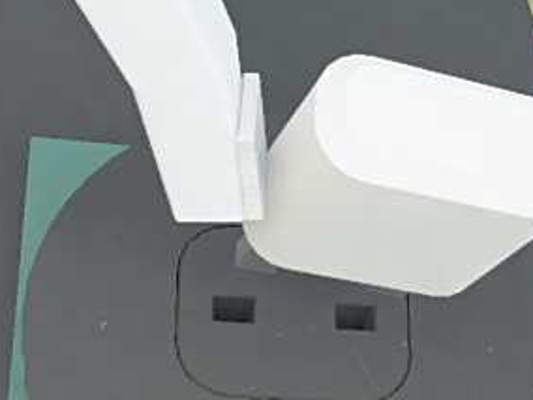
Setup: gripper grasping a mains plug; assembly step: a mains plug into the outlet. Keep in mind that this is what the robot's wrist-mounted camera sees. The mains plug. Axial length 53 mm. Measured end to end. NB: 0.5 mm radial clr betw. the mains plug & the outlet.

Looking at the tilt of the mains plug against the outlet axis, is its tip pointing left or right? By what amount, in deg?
10.8 degrees left

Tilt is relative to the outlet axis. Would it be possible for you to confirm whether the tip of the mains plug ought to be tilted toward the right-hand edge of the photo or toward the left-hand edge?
It ought to be tilted toward the right-hand edge.

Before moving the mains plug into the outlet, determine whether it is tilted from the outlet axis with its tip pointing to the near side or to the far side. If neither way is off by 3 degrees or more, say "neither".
far side

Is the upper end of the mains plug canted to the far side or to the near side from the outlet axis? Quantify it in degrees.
3.8 degrees to the near side

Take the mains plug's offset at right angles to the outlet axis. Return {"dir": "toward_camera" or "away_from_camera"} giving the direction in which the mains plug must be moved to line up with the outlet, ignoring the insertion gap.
{"dir": "away_from_camera"}

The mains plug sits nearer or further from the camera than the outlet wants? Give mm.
Nearer, 4 mm.

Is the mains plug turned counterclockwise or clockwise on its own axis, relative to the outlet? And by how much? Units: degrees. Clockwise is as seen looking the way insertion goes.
2.5 degrees clockwise

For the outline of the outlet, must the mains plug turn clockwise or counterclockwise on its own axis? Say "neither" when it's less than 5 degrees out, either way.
neither
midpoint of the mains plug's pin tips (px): [320, 272]
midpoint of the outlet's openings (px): [295, 312]
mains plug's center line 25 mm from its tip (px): [378, 214]
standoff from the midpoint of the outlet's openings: 24 mm
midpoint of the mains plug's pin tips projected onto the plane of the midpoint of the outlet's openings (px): [295, 334]
